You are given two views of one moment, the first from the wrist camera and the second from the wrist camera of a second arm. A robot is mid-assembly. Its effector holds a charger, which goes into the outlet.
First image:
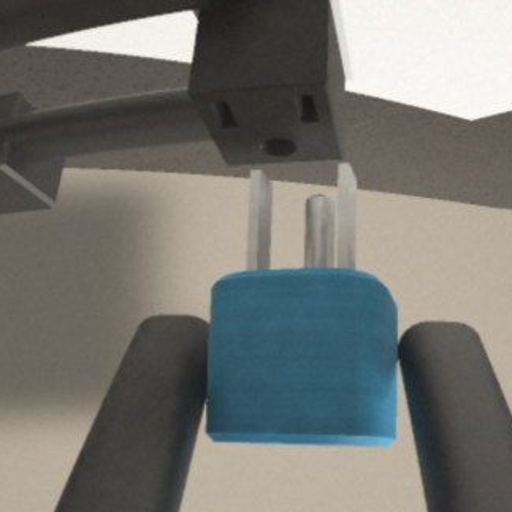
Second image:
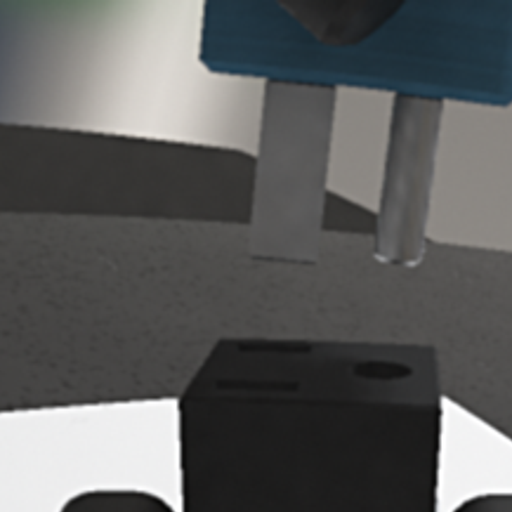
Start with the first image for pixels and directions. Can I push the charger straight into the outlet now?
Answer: Not yet. Swing the charger's tail end 5 deg towards the camera, pivoting on its leading end. Turn it 4 deg clockwise, as seen from its tail end. Shift the charger 6.7 mm left. Then push it straight in.

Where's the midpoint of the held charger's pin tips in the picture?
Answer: (312, 185)

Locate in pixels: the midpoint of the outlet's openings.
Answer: (271, 129)

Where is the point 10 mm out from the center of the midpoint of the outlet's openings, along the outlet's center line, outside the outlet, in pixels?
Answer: (268, 184)

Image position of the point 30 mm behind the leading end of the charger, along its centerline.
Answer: (307, 382)

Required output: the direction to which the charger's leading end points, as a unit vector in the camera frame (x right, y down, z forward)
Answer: [0.03, -1.00, 0.07]

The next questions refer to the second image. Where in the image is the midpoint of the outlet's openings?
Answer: (318, 367)

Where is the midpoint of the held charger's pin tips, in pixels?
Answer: (337, 253)

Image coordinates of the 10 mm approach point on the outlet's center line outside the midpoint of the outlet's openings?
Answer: (320, 264)

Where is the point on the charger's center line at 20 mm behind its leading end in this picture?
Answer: (361, 52)

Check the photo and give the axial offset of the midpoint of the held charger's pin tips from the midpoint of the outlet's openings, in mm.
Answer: 9.9 mm

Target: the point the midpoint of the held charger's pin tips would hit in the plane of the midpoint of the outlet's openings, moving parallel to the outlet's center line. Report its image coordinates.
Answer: (335, 349)

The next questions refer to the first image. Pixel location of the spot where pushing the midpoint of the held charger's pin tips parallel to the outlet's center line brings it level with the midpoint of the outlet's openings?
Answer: (314, 130)
